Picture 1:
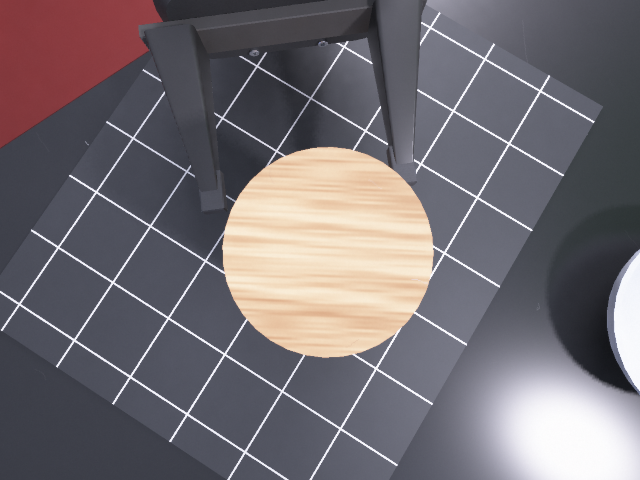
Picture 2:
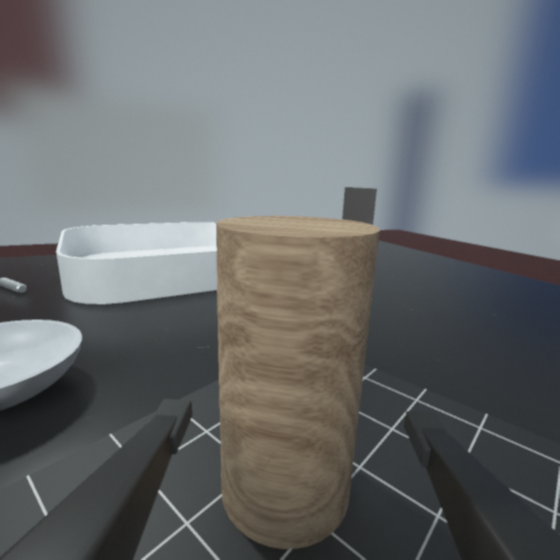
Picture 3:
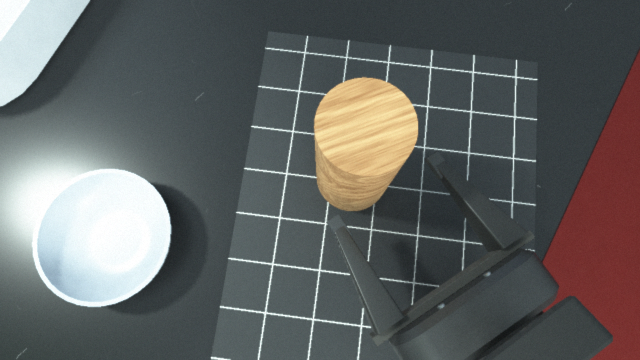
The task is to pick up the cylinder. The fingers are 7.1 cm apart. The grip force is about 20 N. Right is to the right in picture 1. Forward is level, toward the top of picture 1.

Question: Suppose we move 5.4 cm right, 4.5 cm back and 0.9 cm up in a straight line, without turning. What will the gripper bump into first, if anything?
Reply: The cylinder
